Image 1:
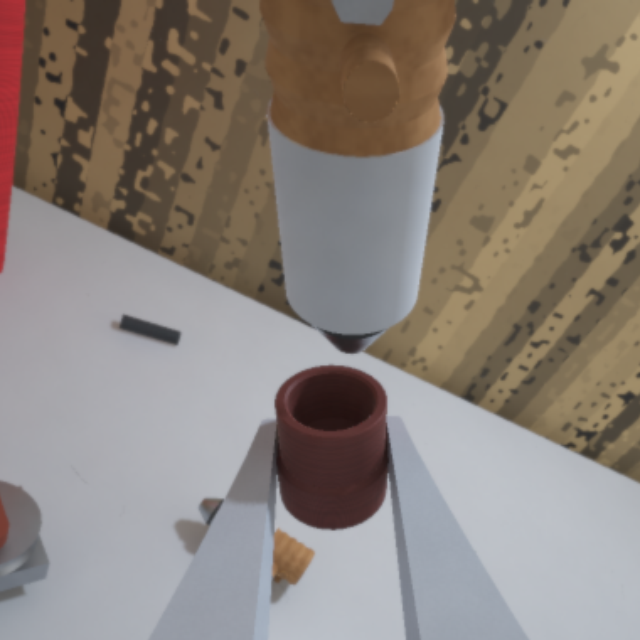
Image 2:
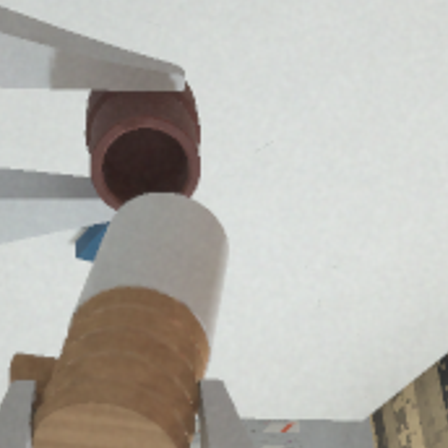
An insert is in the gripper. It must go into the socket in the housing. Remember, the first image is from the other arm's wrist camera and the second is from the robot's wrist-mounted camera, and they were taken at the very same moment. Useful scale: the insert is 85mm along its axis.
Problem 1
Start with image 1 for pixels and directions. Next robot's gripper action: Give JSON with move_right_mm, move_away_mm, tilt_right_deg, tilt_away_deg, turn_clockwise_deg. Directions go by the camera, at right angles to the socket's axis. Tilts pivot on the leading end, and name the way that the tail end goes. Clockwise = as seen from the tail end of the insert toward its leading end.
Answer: {"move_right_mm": -4.9, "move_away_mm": -7.8, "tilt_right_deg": 0, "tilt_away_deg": 12, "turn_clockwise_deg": 0}
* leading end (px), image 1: (350, 340)
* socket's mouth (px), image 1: (331, 398)
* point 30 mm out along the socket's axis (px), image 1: (328, 290)
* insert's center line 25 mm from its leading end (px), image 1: (352, 256)
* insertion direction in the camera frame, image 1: [-0.03, 0.73, 0.68]
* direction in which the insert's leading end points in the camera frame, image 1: [-0.04, 0.58, 0.82]
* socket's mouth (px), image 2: (145, 170)
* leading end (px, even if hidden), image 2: (177, 213)
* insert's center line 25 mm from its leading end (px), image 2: (161, 268)
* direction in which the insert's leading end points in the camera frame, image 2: [0.12, -0.65, 0.75]
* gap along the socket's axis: 11.8 mm
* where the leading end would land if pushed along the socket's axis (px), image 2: (174, 190)
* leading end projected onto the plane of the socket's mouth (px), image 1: (350, 378)
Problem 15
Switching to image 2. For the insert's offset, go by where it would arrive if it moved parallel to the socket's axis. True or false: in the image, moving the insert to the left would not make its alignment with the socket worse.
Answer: True
